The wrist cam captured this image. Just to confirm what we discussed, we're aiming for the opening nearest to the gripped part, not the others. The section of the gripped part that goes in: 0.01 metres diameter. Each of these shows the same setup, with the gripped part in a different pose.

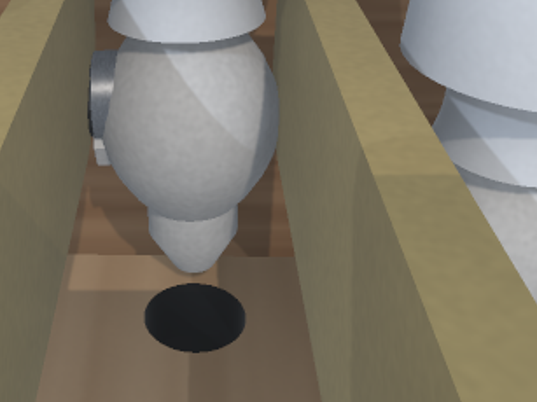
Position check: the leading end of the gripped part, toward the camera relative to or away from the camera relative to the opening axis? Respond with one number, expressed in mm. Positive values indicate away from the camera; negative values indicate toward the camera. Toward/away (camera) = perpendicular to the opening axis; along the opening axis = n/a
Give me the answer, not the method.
6
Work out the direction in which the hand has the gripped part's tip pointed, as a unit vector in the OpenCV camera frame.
[0.03, 0.93, 0.37]

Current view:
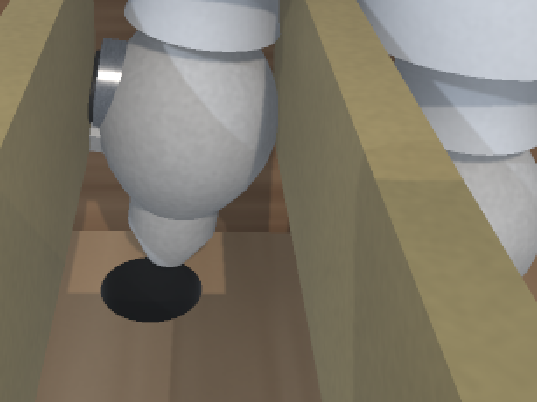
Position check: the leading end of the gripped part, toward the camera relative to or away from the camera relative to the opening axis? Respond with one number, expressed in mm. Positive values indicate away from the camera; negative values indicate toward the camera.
6
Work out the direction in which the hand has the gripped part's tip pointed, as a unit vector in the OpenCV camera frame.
[-0.14, 0.90, 0.40]
